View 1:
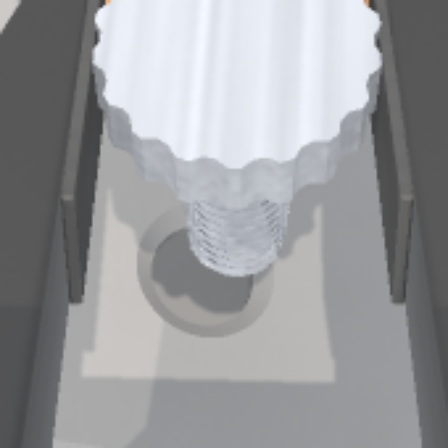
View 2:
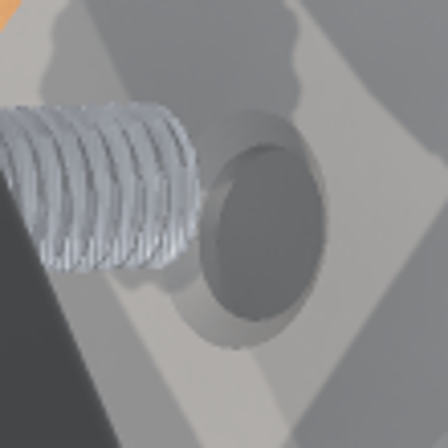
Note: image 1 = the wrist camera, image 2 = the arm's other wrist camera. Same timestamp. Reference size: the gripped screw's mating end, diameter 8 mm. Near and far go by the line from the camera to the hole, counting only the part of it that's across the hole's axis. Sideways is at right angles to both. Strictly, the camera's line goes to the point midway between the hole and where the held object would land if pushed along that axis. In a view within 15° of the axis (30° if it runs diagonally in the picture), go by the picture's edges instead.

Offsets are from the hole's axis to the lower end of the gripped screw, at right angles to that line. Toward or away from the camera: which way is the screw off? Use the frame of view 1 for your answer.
Away from the camera
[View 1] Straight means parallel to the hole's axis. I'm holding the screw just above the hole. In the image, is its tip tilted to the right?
Yes
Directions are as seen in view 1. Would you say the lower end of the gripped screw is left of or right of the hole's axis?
Right
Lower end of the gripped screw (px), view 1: (237, 232)
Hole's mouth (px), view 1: (206, 268)
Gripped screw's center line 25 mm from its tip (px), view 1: (237, 58)
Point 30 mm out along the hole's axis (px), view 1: (309, 75)
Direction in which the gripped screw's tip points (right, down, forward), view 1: [0.00, 0.67, 0.75]
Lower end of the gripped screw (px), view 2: (158, 184)
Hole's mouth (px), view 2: (240, 228)
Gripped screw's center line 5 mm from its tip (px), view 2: (66, 188)
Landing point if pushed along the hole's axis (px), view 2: (248, 203)
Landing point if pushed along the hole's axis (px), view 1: (219, 263)
